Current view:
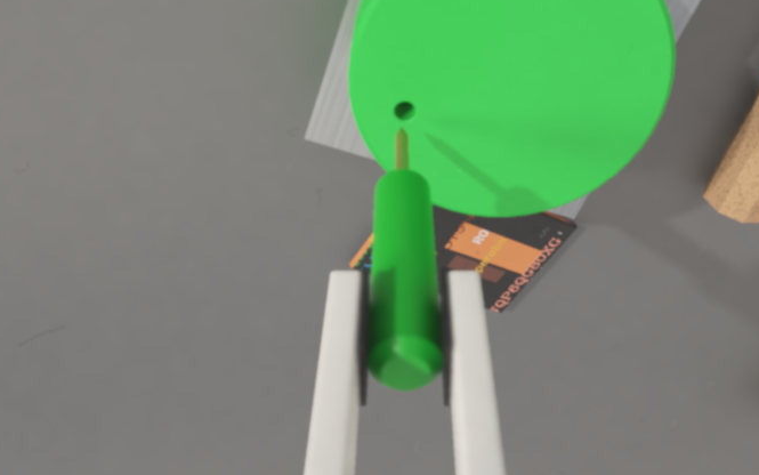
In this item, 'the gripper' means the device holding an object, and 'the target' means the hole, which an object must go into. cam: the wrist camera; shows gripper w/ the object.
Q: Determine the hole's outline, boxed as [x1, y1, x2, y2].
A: [394, 102, 415, 121]

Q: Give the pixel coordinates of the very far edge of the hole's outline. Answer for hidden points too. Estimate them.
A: (405, 121)

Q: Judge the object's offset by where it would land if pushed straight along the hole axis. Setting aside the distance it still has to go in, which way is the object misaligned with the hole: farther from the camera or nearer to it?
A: Farther

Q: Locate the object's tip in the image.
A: (401, 127)

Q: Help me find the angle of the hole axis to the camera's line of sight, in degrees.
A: 27

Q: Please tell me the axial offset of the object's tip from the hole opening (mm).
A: 6.5

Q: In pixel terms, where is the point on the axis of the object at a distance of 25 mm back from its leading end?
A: (402, 185)

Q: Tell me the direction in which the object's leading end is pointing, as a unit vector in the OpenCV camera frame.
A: [-0.01, -0.55, 0.83]

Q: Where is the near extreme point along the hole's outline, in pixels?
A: (404, 102)

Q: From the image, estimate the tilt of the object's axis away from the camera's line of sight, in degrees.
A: 28

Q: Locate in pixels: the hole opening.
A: (404, 111)

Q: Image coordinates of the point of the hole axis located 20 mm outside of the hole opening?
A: (405, 154)

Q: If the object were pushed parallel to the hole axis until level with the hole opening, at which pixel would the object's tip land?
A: (401, 114)

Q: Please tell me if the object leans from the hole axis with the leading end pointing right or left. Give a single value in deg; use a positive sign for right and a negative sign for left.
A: 0
